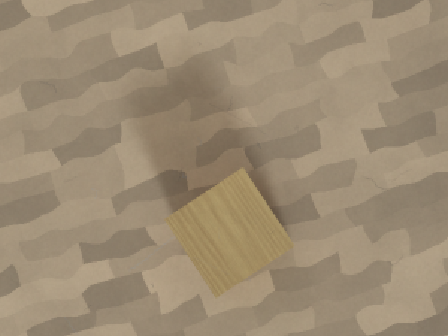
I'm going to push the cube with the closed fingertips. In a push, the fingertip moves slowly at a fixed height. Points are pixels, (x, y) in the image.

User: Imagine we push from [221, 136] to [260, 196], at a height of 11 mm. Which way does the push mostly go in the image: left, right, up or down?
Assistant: down

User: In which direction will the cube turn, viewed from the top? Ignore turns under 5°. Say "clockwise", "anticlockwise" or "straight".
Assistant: clockwise
